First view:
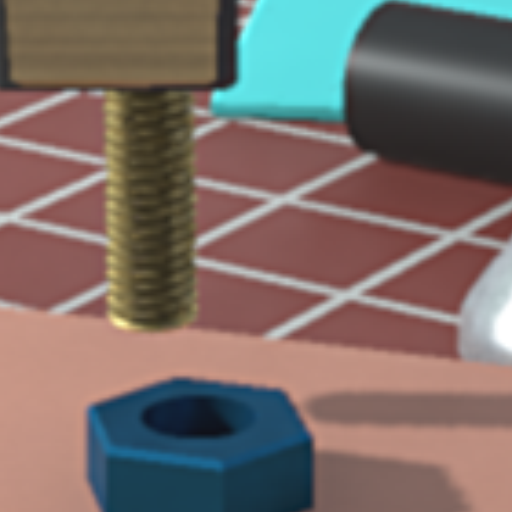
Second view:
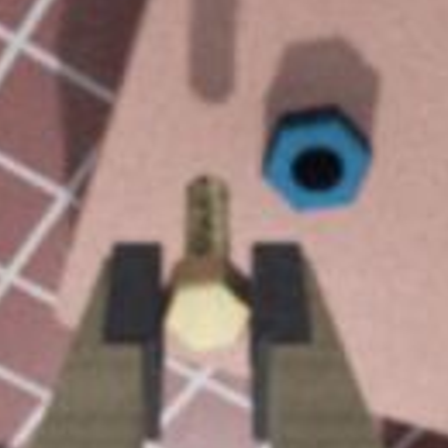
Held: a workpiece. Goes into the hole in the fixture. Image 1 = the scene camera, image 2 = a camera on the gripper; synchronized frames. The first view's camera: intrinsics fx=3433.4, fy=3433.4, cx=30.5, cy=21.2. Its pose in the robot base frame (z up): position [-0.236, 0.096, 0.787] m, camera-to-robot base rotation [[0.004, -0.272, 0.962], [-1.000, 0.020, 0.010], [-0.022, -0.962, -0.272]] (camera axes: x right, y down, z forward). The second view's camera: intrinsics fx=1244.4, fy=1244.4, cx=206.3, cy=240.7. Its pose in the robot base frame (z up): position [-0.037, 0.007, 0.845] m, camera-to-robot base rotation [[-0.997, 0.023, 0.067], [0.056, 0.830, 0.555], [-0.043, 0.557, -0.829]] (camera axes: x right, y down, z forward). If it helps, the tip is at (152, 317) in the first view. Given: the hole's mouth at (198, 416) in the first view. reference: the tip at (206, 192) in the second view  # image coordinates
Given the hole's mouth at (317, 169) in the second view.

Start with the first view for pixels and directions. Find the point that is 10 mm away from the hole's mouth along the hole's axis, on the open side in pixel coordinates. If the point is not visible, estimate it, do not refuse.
(196, 262)
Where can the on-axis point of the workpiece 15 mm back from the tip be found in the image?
(149, 99)
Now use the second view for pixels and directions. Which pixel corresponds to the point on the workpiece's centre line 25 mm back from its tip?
(206, 309)
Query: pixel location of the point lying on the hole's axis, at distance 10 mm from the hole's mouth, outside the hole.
(320, 211)
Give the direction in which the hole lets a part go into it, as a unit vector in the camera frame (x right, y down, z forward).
[0.04, -0.56, 0.83]
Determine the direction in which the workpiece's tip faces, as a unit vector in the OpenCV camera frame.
[0.00, -0.56, 0.83]
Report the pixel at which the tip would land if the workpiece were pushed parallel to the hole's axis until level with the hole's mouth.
(207, 188)
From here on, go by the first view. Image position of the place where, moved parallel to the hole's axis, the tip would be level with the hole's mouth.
(153, 333)
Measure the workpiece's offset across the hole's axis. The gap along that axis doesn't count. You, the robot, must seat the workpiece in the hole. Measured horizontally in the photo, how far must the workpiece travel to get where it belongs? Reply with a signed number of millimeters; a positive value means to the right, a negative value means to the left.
+2.8 mm
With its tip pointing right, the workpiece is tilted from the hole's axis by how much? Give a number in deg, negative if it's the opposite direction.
0
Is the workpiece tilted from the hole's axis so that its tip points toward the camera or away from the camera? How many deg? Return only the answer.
Away, 2 deg
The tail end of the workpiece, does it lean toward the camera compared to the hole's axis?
Yes
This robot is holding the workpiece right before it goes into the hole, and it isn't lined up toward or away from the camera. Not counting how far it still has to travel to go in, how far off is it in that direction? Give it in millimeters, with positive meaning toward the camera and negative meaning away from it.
-14.2 mm
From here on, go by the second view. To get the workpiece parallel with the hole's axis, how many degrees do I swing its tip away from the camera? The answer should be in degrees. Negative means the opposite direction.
0
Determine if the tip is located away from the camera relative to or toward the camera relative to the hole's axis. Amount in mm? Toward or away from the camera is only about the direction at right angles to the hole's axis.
Away, 2.9 mm
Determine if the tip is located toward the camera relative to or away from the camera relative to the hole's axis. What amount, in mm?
Away, 2.9 mm
